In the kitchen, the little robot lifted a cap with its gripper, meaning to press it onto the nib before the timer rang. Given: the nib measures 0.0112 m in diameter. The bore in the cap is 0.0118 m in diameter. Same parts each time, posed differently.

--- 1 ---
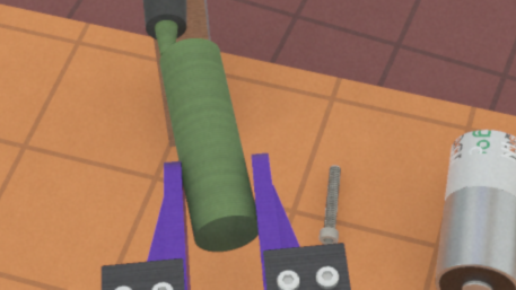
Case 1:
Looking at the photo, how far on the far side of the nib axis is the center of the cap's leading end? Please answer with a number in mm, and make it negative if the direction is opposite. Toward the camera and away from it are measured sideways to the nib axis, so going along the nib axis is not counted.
-0.1

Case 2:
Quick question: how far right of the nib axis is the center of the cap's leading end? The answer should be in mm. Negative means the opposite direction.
5.3

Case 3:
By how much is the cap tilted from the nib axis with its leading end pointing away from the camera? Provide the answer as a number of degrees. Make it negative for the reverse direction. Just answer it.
-2

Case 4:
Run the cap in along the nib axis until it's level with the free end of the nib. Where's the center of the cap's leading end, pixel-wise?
(189, 53)

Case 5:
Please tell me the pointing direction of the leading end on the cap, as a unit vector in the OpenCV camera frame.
[-0.20, -0.73, 0.65]

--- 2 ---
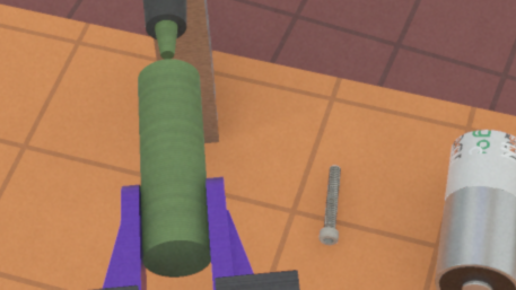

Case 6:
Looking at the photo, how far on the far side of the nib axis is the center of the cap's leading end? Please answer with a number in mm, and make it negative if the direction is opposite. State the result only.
0.0

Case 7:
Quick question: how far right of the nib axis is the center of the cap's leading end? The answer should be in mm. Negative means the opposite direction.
0.0

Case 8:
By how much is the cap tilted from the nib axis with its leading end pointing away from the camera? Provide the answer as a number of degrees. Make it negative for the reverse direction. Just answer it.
0

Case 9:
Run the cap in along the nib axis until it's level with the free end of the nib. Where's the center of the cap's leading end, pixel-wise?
(167, 55)

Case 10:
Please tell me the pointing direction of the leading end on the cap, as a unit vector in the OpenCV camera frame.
[-0.09, -0.72, 0.69]

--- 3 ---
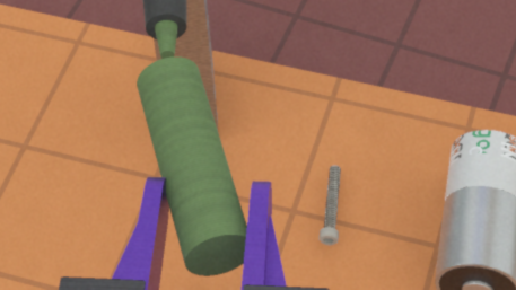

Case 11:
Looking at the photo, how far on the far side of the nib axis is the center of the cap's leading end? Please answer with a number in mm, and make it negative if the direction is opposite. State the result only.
-6.4

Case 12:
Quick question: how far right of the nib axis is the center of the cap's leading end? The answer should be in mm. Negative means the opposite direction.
-0.2

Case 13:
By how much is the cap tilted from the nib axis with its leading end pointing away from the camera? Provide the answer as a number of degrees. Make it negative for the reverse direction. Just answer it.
1

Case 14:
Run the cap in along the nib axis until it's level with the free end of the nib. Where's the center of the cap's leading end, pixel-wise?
(165, 38)

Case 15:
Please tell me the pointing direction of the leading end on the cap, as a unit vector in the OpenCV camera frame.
[-0.26, -0.69, 0.67]

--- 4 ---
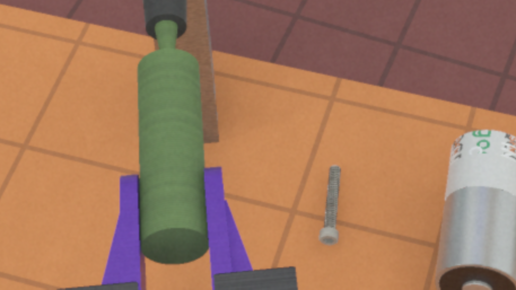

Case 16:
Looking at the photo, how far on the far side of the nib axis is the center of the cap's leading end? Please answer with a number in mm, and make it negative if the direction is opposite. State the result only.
0.0

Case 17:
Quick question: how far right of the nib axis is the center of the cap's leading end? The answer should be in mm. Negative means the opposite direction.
0.0

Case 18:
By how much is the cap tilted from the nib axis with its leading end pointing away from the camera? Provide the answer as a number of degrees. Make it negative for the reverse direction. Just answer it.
0

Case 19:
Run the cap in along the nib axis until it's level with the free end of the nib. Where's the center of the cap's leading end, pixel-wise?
(167, 55)

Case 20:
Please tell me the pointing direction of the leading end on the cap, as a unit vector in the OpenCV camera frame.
[-0.08, -0.73, 0.68]

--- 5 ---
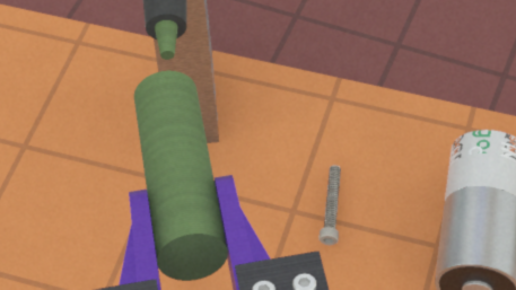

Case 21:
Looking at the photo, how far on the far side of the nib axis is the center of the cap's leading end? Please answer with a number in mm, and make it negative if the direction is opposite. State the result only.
-1.3

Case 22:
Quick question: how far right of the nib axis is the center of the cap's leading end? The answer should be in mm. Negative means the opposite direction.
-1.0

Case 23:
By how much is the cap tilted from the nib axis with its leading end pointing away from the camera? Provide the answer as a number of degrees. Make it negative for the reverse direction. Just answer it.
8

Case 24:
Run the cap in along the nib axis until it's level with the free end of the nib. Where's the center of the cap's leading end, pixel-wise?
(163, 52)

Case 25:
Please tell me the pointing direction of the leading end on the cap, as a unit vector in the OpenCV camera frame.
[-0.17, -0.61, 0.77]

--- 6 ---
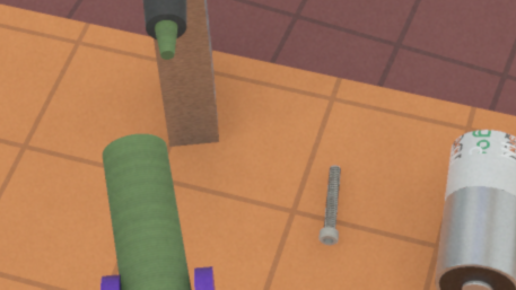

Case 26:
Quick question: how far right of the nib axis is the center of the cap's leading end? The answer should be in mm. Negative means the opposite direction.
-8.5

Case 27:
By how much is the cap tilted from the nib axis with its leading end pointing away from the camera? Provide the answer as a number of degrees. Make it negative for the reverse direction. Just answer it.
-7

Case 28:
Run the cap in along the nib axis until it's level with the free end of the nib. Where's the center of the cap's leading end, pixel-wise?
(131, 57)

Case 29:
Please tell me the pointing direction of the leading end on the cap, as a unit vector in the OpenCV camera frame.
[-0.19, -0.79, 0.59]

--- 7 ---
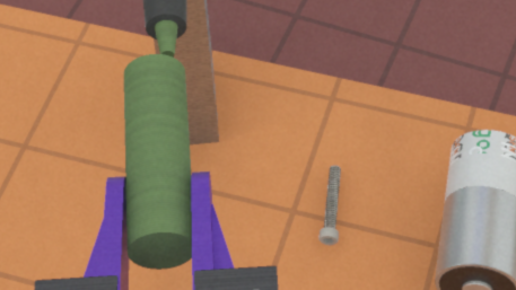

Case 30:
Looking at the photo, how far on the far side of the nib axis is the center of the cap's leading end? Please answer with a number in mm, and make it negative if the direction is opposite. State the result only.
1.9

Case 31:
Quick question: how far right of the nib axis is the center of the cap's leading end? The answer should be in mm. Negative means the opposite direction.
-3.3

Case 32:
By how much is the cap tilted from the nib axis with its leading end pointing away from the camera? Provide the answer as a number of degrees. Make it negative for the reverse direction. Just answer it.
0

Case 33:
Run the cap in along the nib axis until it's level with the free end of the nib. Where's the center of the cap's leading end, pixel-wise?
(153, 61)

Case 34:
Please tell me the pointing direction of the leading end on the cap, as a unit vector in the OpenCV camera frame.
[-0.09, -0.72, 0.69]

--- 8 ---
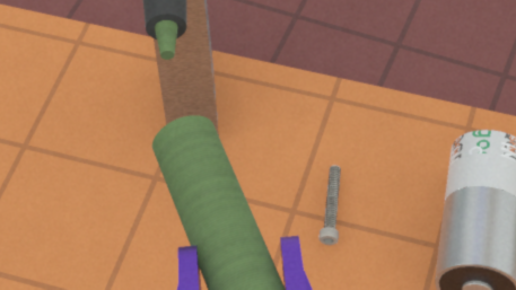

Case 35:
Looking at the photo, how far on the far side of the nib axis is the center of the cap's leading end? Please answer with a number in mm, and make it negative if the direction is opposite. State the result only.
-4.0

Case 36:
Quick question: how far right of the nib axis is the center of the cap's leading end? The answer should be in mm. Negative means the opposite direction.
2.6

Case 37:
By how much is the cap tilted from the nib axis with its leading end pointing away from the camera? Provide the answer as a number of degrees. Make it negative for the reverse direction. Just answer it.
0

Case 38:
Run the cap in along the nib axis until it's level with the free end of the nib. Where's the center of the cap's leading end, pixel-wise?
(177, 43)

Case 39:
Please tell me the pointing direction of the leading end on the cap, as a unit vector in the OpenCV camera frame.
[-0.35, -0.67, 0.65]
